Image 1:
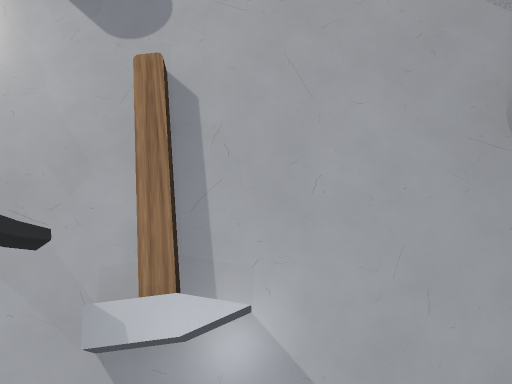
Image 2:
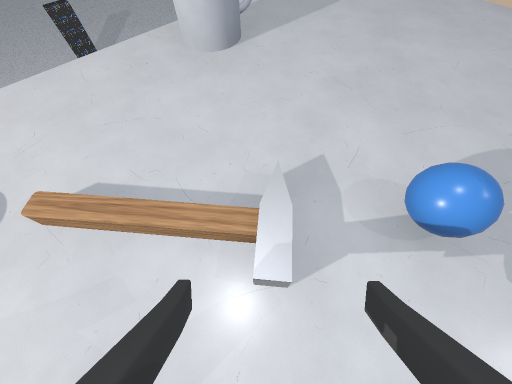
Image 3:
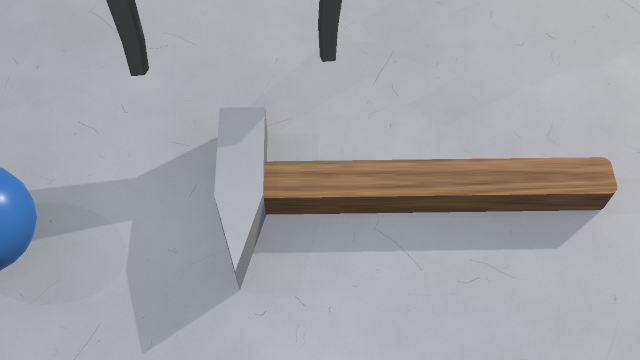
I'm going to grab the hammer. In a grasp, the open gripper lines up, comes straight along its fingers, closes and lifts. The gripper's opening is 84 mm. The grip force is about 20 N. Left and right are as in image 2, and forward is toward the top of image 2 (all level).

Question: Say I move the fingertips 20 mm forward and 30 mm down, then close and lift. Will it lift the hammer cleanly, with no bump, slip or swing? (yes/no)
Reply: yes

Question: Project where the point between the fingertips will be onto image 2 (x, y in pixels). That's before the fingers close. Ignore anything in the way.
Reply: (273, 266)

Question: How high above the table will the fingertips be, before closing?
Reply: 13 mm
